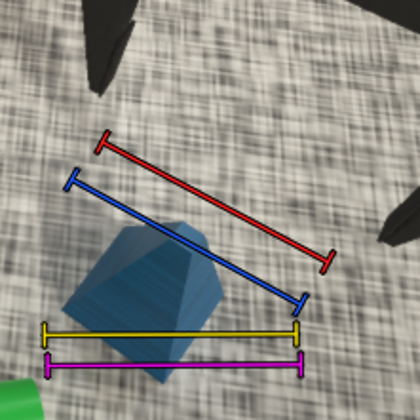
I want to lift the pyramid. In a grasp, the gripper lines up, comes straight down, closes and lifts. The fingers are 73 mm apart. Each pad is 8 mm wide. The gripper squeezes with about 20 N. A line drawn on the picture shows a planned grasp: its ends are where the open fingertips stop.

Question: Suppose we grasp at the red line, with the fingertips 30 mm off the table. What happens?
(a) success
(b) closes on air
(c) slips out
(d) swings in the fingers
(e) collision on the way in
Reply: b
